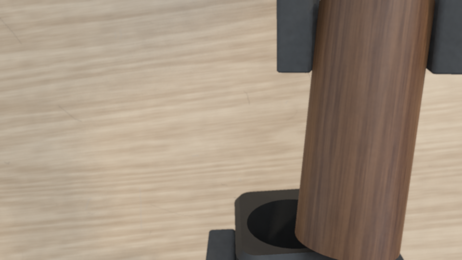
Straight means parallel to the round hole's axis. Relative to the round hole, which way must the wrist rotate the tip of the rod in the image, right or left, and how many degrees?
Right, 6.0 degrees
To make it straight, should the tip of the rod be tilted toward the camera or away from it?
The tip should be tilted 11.7° away from the camera.
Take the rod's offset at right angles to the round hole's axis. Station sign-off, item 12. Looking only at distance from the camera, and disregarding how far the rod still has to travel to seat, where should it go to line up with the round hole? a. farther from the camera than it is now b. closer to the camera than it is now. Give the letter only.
a
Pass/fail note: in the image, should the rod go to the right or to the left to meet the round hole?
To the left
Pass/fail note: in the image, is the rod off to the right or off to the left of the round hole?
Off to the right
